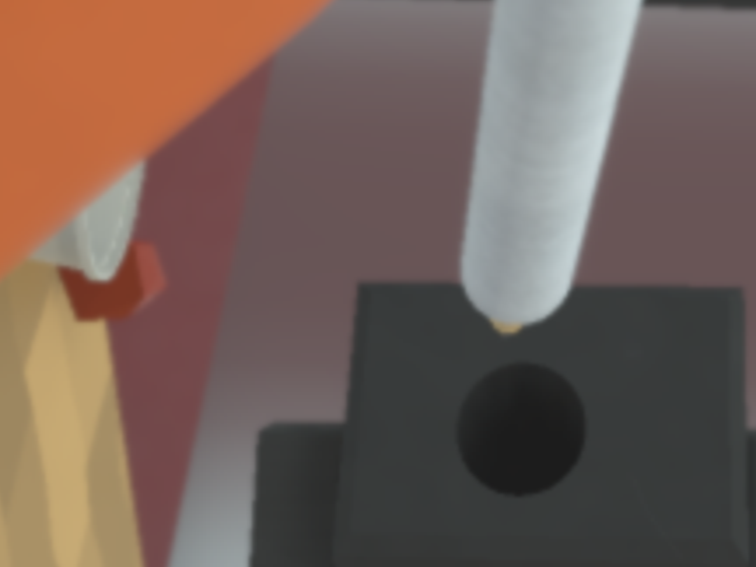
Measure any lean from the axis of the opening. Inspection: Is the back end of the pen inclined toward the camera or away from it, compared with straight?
The back end is inclined 2° toward the camera.

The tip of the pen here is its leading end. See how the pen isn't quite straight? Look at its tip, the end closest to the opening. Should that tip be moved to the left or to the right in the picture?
Right

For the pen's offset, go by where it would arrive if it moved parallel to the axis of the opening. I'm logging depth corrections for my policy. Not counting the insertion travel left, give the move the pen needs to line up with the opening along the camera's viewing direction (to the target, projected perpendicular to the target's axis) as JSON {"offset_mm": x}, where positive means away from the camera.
{"offset_mm": -1}

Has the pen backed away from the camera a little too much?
Yes

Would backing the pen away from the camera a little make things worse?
Yes
